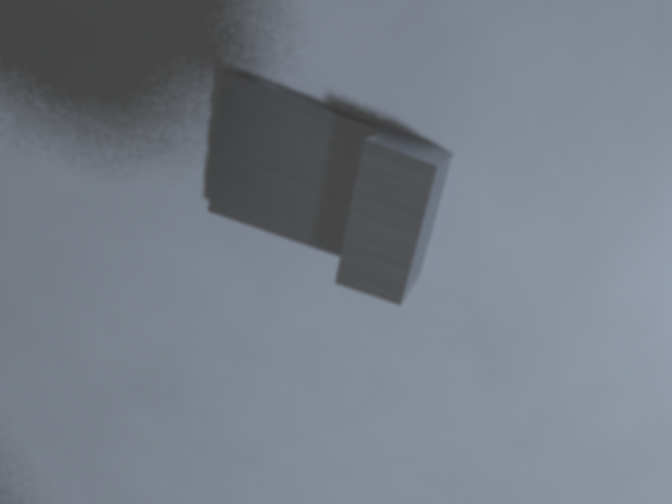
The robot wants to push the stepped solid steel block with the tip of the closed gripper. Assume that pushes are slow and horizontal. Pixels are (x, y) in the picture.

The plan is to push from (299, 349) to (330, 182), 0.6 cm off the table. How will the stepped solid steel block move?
It slides, and turns clockwise by about 30° (seen from above).
